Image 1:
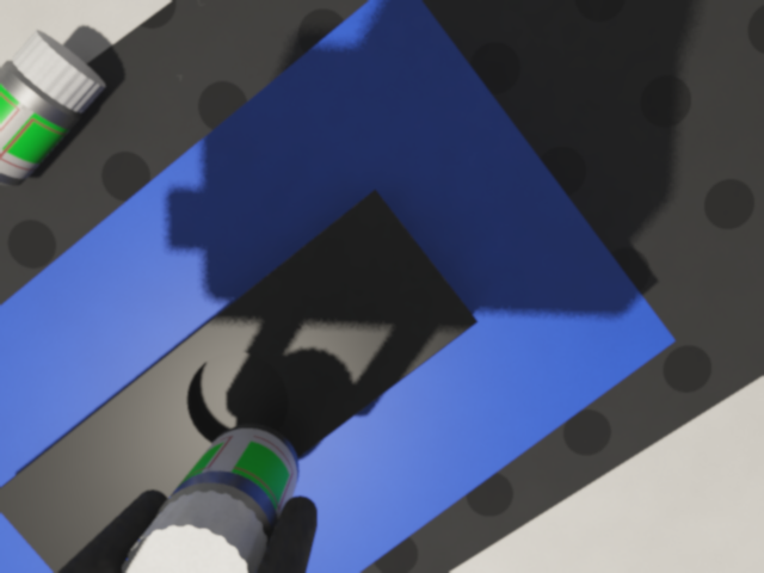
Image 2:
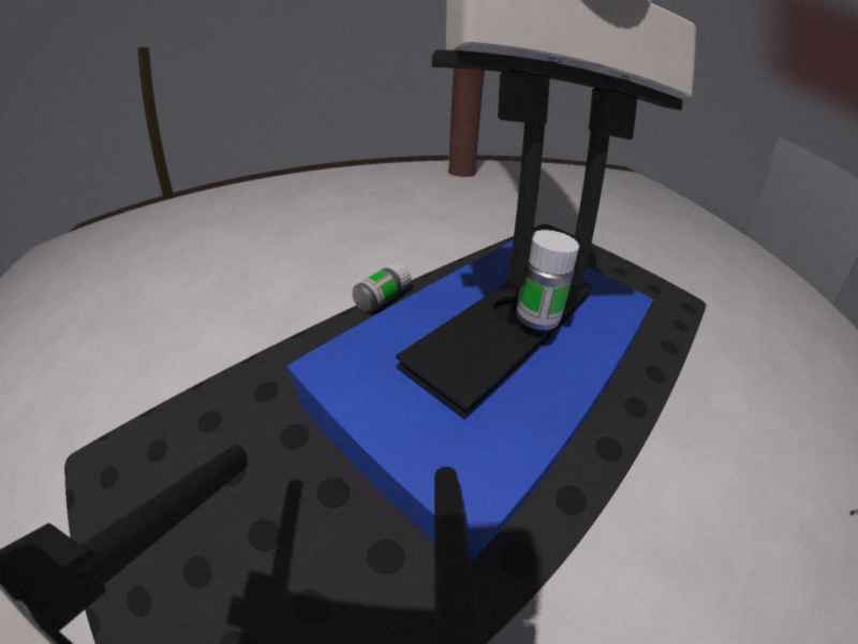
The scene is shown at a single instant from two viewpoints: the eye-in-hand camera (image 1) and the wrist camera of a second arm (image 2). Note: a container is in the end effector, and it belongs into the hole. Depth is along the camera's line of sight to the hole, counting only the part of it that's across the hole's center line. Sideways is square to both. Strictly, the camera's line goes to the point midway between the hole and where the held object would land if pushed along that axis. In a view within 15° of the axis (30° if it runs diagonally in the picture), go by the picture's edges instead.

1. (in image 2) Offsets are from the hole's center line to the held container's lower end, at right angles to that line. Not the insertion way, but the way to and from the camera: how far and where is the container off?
11 mm too close to the camera

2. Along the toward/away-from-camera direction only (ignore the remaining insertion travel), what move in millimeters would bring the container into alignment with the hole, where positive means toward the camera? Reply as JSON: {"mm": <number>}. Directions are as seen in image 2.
{"mm": -11}

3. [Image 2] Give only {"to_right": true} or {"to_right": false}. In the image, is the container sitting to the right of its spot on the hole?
{"to_right": true}
